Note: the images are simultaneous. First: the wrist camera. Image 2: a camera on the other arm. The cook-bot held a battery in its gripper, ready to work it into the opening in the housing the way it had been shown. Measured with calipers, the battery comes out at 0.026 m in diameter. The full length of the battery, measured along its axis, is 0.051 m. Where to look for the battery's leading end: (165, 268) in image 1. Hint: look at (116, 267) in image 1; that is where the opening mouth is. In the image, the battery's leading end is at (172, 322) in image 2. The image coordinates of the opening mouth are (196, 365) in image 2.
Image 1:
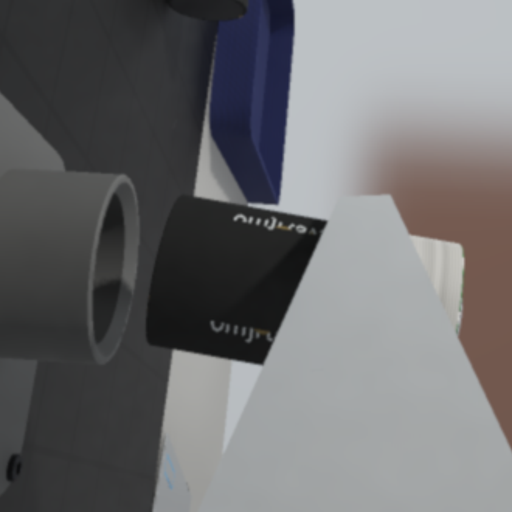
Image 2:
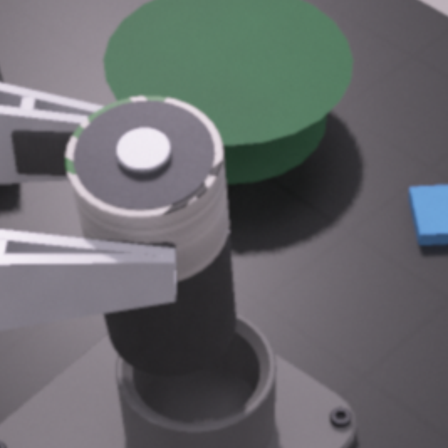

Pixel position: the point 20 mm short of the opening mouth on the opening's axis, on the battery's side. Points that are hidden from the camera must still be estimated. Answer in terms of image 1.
(228, 274)
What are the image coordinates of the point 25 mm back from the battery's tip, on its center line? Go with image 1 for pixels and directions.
(307, 293)
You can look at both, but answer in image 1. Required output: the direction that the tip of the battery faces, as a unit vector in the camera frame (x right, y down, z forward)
[-0.98, -0.18, 0.01]
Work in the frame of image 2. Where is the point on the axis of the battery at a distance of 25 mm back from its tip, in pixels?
(159, 246)
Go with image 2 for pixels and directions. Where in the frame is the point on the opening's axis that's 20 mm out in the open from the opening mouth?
(192, 301)
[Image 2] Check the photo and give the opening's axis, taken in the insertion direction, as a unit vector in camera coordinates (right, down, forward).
[-0.03, 0.57, 0.82]
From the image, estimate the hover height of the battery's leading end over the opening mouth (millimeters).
10
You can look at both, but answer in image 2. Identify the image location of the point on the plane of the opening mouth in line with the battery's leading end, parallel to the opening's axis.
(174, 352)
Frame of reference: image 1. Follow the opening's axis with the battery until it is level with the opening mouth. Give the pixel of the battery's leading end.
(109, 264)
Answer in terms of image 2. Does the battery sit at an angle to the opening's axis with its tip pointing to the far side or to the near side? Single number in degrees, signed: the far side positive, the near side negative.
6
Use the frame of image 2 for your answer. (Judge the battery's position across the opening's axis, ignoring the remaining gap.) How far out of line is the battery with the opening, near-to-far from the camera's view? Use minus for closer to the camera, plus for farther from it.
+4 mm
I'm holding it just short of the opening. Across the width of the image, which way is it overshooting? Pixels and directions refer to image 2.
To the left.
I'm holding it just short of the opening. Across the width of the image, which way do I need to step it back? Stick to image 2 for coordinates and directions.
To the right.
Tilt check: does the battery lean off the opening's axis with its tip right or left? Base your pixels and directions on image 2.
Right
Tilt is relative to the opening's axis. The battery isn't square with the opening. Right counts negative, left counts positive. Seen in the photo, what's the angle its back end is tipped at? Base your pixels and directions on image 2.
3°
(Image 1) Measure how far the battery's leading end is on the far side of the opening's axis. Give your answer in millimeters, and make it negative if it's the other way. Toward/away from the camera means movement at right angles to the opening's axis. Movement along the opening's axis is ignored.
-6
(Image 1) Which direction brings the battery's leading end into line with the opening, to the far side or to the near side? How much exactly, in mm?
6 mm to the far side
